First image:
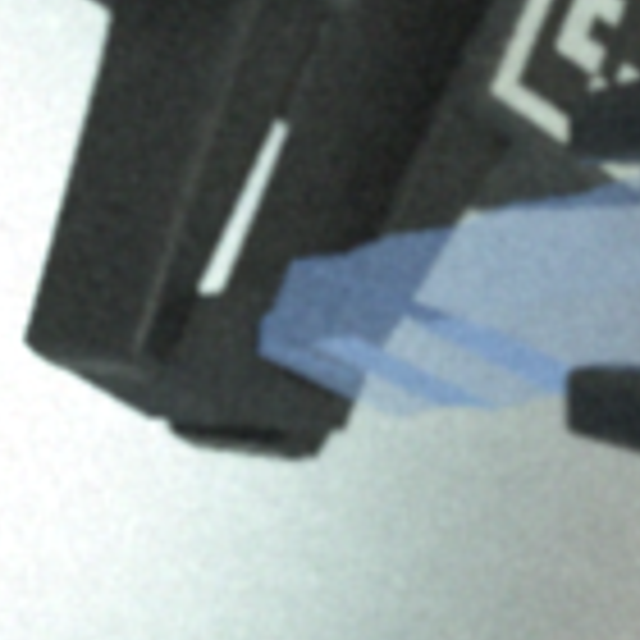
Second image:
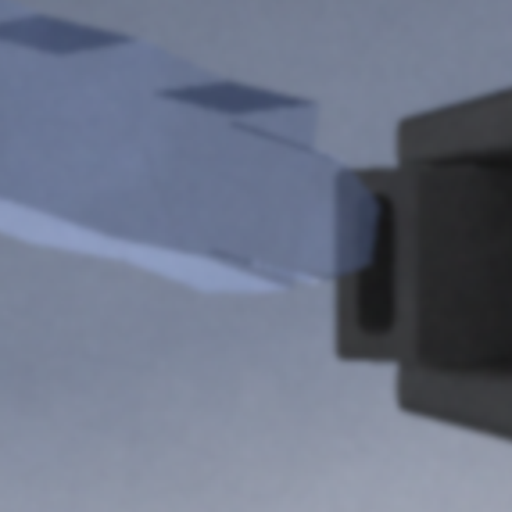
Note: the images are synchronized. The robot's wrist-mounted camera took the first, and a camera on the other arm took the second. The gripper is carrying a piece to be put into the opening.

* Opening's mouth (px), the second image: [375, 264]
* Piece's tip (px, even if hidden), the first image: [285, 350]

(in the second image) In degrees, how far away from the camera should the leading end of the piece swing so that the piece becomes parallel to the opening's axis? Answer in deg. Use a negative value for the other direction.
1
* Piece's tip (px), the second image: [367, 233]

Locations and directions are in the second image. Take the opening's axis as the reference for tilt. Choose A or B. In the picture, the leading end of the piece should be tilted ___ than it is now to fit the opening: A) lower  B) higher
B

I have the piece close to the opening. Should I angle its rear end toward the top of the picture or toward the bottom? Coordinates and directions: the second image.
Bottom
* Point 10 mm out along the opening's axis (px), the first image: [401, 363]
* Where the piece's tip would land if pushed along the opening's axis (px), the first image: [280, 350]
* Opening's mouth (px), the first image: [299, 361]
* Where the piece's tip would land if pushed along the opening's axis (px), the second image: [374, 233]
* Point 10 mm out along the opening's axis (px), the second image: [242, 264]

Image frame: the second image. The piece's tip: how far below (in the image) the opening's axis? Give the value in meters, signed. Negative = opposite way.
-0.0017

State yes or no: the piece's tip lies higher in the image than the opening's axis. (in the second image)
Yes

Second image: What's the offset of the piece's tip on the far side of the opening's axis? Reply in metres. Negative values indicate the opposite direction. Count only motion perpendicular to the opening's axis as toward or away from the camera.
0.0001

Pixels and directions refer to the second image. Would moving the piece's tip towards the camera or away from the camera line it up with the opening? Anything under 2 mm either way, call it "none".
none
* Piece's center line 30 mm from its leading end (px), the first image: [539, 305]
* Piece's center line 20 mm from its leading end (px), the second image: [90, 145]

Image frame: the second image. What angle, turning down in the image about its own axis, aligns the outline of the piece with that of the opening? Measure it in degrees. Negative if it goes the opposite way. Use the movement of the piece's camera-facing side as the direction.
1

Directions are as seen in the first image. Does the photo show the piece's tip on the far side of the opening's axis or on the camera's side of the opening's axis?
Camera's side
